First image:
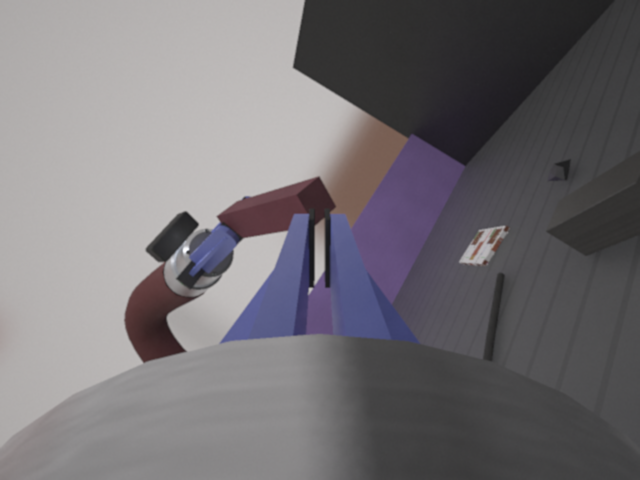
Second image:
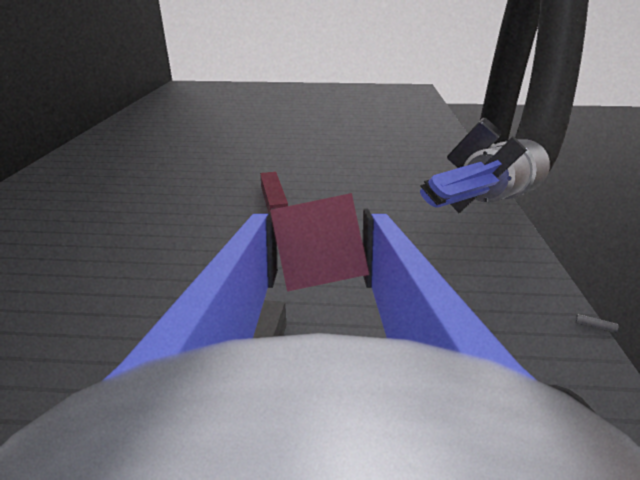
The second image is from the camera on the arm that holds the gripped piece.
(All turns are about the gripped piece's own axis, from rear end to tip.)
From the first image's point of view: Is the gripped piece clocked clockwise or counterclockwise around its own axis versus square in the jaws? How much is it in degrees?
12 deg clockwise
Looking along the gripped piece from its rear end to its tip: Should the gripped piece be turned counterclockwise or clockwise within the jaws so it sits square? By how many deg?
12 deg clockwise
